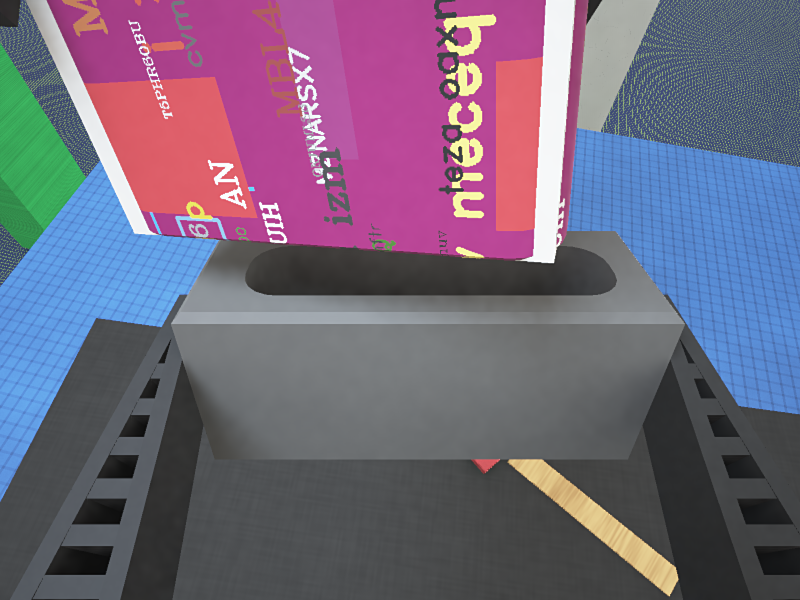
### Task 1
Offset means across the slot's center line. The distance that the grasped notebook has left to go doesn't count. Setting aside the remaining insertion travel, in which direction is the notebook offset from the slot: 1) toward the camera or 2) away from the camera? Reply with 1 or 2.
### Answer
1
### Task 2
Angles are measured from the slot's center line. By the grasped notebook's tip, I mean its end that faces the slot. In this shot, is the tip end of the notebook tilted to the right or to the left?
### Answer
It's tilted to the right.
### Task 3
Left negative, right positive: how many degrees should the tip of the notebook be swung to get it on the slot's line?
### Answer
-6.8°
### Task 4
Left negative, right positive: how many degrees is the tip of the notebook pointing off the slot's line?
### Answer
6.8°
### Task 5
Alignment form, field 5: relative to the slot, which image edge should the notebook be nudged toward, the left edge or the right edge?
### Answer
Right edge
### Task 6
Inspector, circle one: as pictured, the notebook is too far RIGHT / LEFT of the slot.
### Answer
Left
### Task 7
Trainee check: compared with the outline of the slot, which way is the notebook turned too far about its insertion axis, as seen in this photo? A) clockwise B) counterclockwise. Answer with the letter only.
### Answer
A
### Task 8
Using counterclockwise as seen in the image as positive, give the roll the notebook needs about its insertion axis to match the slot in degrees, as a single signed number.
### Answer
19.0
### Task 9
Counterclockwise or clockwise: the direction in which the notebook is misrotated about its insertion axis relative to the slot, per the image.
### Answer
clockwise
